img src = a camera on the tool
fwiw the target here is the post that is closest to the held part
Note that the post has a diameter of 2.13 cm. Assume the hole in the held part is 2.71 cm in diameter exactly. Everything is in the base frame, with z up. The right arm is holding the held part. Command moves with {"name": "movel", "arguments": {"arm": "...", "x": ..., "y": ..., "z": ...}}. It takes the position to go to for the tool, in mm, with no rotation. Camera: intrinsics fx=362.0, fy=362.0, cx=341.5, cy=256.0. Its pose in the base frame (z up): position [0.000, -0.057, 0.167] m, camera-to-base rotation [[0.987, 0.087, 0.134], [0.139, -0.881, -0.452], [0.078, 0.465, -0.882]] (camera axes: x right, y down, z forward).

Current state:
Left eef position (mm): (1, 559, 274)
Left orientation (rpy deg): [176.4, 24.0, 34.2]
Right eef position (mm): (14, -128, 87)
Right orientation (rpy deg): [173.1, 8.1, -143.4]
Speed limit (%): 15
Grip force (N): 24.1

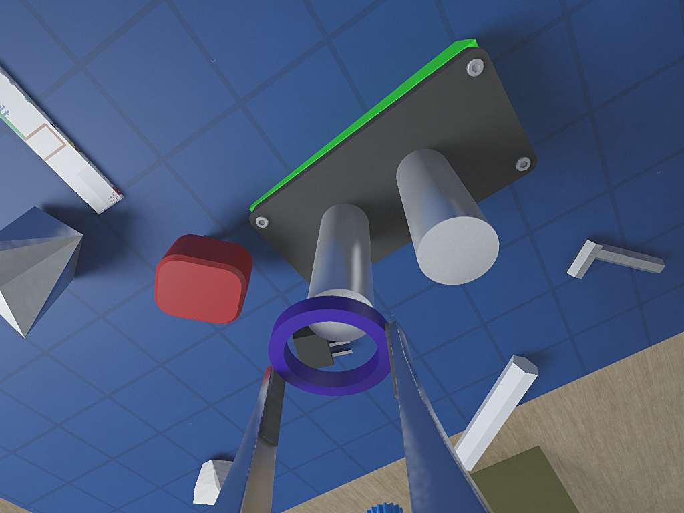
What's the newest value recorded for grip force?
24.1 N
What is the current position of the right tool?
(14, -128, 87)
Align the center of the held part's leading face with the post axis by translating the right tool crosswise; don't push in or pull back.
{"name": "movel", "arguments": {"arm": "right", "x": 15, "y": -124, "z": 88}}
